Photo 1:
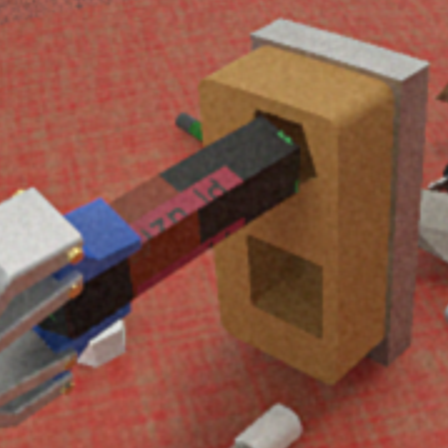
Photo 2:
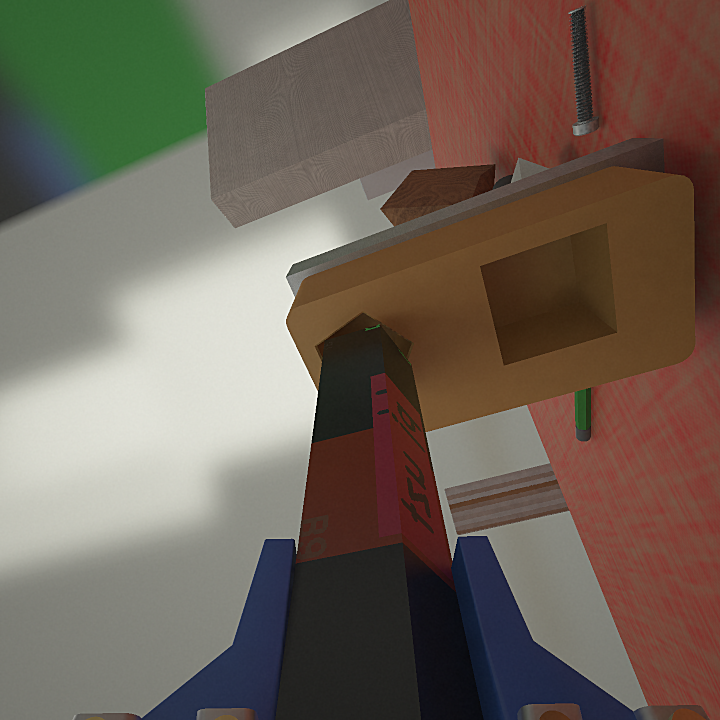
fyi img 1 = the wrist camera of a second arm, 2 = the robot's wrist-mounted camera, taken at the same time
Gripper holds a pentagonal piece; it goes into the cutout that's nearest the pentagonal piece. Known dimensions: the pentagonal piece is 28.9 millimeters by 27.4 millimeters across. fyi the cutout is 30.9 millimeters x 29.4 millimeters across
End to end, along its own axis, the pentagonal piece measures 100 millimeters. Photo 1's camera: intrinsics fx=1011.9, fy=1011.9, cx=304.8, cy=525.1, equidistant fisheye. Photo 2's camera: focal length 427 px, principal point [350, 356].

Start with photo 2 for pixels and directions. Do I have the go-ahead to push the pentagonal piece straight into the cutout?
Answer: Not yet. Swing the pentagonal piece's back end 3° closer to the camera, pivoting on its tip. Twist it 20° counterclockwise, as seen from its back end. Then push it straight in.
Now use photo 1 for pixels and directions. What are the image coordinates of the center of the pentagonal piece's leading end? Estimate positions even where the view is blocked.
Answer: [274, 155]
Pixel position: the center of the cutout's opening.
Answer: [279, 150]
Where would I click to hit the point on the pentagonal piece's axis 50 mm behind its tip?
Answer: [165, 220]
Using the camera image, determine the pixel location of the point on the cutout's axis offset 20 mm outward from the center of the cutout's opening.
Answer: [241, 176]
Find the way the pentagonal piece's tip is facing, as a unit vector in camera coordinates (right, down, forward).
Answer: [0.66, -0.60, 0.46]
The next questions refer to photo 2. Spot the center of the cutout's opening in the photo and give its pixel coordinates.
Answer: [364, 359]
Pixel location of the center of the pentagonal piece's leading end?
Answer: [364, 362]
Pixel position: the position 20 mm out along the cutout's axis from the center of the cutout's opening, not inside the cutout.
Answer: [364, 391]
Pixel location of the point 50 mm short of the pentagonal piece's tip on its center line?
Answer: [367, 481]
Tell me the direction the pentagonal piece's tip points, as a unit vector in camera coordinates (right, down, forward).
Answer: [0.01, -0.52, 0.86]
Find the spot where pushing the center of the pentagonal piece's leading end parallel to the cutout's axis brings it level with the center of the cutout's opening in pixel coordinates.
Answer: [364, 357]
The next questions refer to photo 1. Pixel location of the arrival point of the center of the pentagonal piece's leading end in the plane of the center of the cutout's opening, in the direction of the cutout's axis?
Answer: [280, 151]
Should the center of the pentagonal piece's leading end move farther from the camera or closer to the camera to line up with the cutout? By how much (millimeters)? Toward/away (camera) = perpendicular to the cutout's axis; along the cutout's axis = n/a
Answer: Farther, 0.3 mm
